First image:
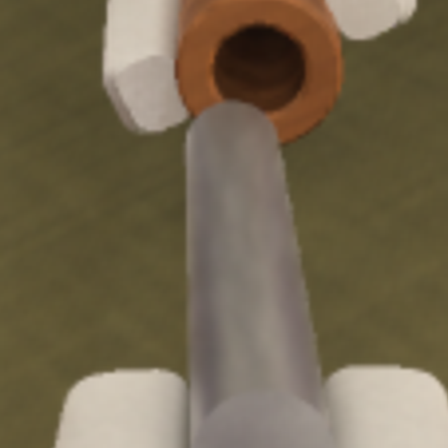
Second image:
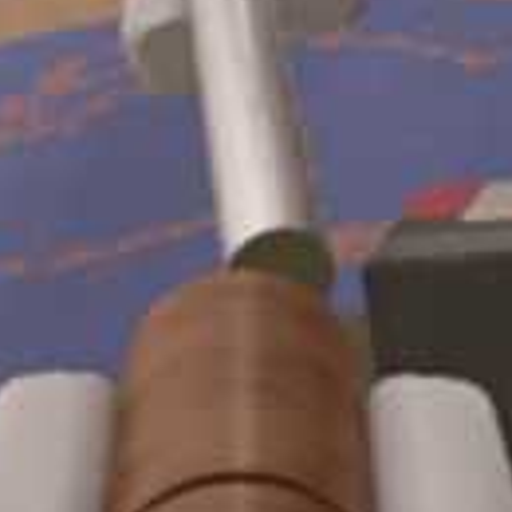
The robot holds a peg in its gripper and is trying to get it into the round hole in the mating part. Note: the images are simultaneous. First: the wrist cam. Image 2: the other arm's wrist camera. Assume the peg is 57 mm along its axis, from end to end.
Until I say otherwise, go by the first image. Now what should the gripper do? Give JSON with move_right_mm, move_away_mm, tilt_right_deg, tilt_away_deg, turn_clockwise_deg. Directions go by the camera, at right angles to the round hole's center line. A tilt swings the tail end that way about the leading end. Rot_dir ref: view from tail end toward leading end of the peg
{"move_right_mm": 2.0, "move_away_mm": -0.8, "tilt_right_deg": -2, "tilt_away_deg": 8, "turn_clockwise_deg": 0}
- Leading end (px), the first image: (232, 147)
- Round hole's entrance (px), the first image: (259, 72)
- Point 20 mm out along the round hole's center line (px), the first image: (261, 175)
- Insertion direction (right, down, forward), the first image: [-0.02, -0.26, 0.96]
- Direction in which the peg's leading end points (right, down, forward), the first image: [-0.05, -0.13, 0.99]
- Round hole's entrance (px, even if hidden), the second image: (243, 377)
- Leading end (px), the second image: (280, 276)
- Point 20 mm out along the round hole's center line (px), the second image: (245, 232)
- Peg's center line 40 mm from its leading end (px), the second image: (232, 8)
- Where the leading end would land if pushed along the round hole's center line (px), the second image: (283, 375)
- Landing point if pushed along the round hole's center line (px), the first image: (232, 82)
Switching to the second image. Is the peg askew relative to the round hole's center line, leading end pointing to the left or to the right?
Right
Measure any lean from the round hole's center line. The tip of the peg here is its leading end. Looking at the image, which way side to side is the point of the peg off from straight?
Right
